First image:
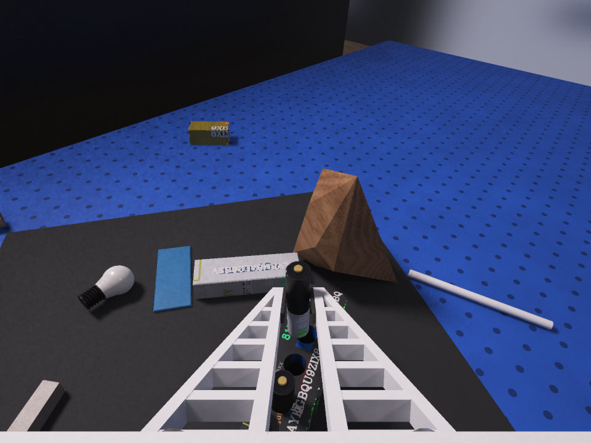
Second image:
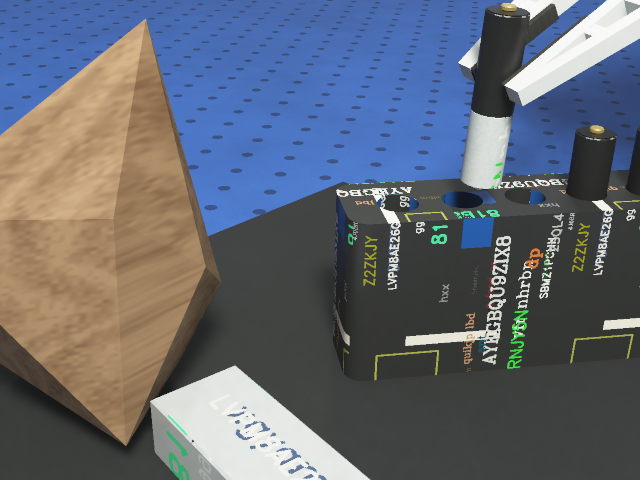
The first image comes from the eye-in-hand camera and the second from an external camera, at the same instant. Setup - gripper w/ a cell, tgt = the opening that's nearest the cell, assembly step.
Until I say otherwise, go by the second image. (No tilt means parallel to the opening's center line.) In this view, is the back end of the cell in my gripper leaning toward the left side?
No

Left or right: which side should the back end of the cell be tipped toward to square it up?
Left

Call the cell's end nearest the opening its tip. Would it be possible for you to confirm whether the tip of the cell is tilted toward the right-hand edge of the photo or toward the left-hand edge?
It is tilted toward the left-hand edge.

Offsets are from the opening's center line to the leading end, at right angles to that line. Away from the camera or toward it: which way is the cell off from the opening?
toward

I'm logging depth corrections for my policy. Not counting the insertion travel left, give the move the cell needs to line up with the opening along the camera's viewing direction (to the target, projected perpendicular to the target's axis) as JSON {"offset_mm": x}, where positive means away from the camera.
{"offset_mm": 2.6}

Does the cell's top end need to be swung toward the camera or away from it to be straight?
The top end needs to be swung away from the camera.

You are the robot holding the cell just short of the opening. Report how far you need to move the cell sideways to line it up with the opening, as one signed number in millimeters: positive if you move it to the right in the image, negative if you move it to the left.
-4.2 mm

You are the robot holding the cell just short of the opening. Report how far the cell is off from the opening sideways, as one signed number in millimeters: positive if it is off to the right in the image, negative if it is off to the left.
+4.2 mm
